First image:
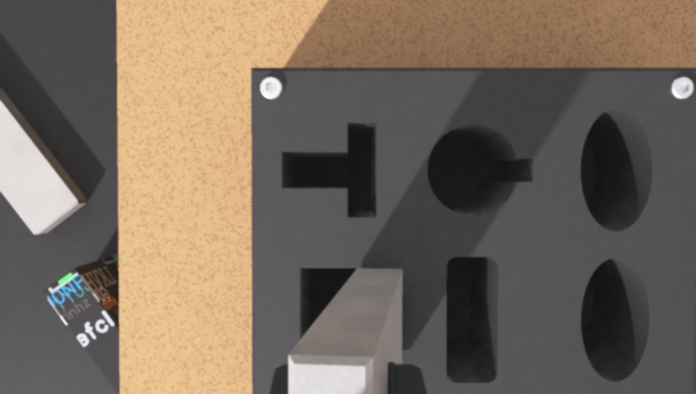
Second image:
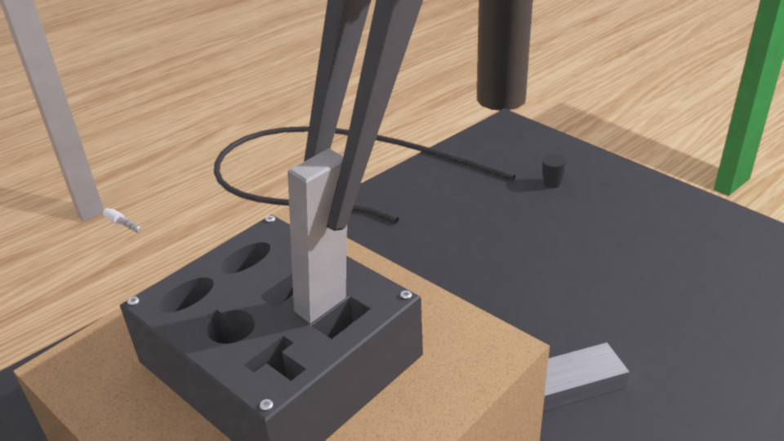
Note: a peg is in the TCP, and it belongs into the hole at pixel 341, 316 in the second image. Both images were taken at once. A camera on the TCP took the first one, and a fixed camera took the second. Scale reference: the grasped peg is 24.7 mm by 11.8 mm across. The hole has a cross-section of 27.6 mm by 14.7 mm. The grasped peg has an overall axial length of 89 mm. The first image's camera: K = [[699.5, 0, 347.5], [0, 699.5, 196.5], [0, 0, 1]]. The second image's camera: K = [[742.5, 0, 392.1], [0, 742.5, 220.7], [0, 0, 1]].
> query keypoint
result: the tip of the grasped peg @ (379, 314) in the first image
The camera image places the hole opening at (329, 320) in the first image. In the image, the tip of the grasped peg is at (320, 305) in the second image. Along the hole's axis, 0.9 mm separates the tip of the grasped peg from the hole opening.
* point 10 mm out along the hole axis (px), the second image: (339, 302)
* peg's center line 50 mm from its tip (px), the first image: (359, 367)
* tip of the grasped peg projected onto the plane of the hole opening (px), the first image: (379, 314)
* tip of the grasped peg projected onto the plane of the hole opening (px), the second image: (320, 307)
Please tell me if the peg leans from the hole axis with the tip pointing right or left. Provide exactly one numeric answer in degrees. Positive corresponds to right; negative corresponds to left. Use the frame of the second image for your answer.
-5
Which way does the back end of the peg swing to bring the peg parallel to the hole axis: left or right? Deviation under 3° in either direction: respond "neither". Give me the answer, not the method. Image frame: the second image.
left
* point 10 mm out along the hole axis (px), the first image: (328, 327)
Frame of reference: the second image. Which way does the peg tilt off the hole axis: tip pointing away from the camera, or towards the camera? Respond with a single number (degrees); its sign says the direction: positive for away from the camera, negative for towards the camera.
5
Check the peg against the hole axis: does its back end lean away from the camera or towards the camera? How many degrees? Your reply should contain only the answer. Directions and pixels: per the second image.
towards, 5°
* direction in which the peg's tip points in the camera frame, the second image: [-0.05, 0.76, 0.64]
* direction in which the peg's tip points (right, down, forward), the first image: [0.12, -0.04, 0.99]
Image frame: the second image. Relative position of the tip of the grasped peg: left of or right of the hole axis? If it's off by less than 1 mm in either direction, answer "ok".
left
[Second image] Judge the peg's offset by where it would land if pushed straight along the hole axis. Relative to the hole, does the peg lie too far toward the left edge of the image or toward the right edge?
It lies too far toward the left edge.
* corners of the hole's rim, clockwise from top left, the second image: (310, 325), (349, 296), (370, 308), (331, 338)
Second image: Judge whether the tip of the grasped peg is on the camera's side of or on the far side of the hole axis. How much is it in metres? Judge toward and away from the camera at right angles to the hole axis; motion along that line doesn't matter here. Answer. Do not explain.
far side, 0.009 m
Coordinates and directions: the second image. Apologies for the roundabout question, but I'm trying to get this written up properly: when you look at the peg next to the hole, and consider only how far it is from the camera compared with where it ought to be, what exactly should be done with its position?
Move it closer to the camera
